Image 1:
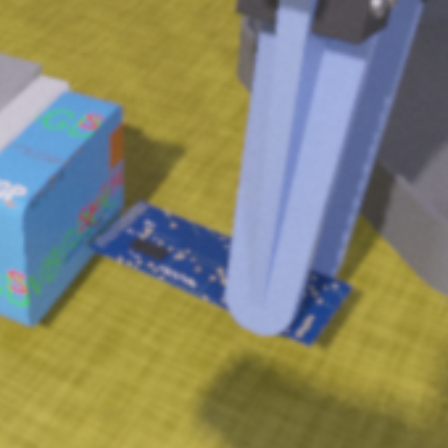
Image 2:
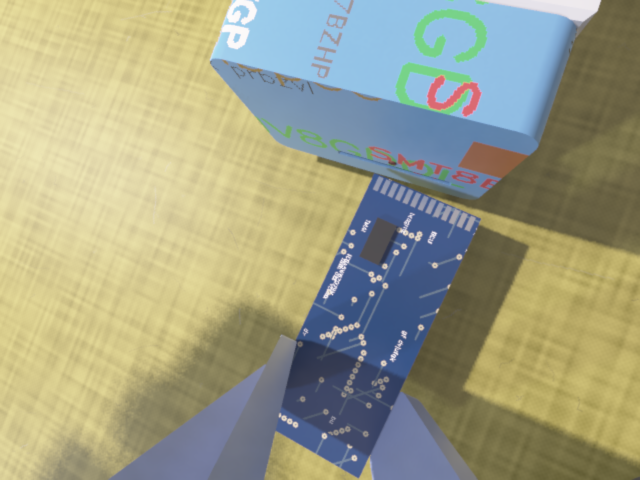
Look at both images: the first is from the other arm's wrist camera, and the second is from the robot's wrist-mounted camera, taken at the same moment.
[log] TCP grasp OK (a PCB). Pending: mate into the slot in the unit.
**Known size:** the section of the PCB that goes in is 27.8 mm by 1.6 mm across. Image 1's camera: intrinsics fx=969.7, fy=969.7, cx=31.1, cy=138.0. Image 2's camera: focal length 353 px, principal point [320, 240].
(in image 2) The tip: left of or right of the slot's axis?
Right
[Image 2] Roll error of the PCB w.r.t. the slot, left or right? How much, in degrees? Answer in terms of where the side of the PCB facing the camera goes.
Right, 4 deg
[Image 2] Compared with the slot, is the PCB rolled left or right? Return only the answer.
Right
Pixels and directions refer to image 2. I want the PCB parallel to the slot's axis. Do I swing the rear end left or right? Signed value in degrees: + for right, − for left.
+6
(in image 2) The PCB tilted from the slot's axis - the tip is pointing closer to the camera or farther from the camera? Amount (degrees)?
0 deg
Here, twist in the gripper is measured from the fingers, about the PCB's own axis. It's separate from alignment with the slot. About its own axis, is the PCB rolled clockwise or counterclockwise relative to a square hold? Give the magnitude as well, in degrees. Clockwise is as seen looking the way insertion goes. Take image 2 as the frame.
Counterclockwise, 8 deg
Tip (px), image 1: [115, 223]
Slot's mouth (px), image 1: [88, 234]
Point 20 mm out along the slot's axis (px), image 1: [149, 255]
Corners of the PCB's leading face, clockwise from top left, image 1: [89, 244], [139, 200], [139, 204], [89, 248]
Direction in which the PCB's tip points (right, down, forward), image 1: [-0.80, -0.31, 0.52]
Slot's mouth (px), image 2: [392, 167]
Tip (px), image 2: [426, 195]
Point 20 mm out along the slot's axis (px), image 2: [366, 243]
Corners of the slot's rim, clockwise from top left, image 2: [339, 151], [449, 182], [448, 184], [340, 153]
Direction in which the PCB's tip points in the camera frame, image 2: [0.43, -0.90, 0.00]
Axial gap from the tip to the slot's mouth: 4.0 mm
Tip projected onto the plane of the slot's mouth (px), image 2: [431, 180]
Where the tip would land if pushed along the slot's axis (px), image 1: [103, 219]
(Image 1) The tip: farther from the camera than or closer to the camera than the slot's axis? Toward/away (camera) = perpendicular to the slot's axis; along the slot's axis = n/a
Farther
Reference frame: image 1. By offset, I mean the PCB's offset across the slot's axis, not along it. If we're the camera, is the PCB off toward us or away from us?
away from us
